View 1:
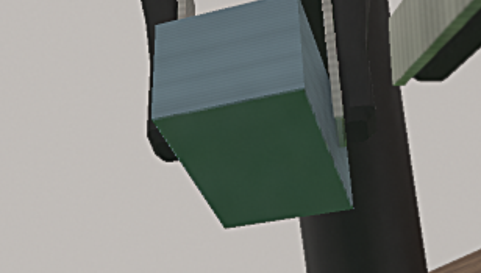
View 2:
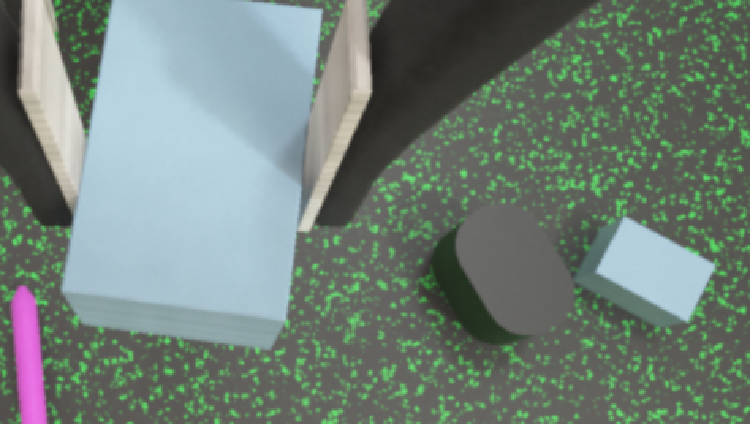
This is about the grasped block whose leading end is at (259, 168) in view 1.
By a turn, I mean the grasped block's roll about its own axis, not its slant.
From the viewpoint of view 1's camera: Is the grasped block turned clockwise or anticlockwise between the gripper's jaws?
anticlockwise
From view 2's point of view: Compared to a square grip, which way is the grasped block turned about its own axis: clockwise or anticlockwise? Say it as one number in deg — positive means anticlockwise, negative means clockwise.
-8
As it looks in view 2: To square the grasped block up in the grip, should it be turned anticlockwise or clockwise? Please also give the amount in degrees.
anticlockwise, 8°
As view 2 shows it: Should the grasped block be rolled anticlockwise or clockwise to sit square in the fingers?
anticlockwise
